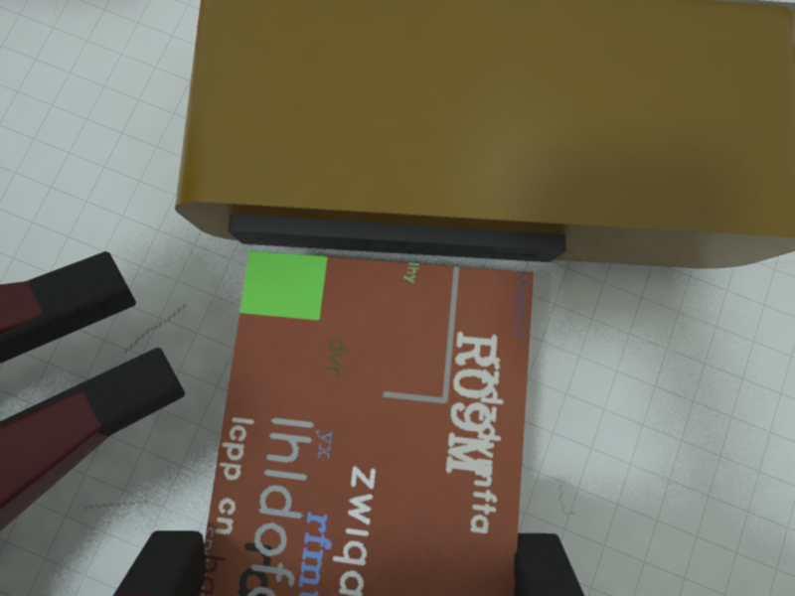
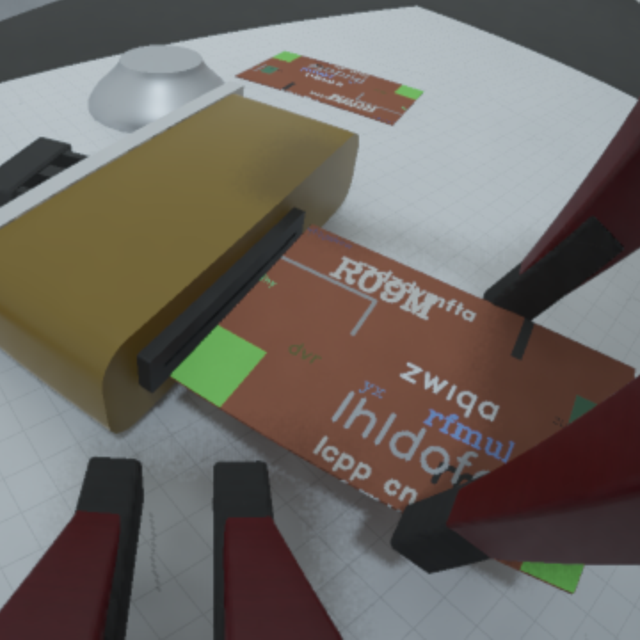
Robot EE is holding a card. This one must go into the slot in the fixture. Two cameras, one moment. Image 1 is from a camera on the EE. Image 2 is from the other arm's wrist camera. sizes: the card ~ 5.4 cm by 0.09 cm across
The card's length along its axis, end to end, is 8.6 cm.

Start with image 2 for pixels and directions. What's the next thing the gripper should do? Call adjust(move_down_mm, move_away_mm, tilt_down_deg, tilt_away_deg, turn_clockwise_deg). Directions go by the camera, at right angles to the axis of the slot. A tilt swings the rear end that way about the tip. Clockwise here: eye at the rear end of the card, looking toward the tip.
adjust(0.8, 3.4, -1, 2, 7)
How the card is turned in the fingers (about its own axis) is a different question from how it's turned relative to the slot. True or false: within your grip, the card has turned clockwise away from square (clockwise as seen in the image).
False
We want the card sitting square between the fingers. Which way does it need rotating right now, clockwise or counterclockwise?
It needs rotating clockwise, by 7°.
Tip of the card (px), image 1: [387, 261]
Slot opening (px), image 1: [397, 247]
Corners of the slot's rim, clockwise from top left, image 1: [261, 238], [532, 254], [529, 256], [263, 240]
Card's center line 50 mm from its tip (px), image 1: [356, 542]
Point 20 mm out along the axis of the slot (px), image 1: [391, 349]
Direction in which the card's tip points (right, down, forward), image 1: [0.10, -0.98, 0.16]
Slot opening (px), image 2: [239, 291]
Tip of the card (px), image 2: [249, 292]
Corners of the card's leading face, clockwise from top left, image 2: [308, 226], [308, 229], [174, 372], [174, 370]
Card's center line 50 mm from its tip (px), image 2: [458, 397]
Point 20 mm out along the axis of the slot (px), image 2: [316, 329]
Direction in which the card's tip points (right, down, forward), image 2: [-0.80, -0.37, 0.48]
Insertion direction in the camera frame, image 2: [-0.83, -0.36, 0.44]
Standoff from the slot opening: 4 mm
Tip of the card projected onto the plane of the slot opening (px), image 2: [235, 286]
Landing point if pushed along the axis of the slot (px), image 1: [388, 243]
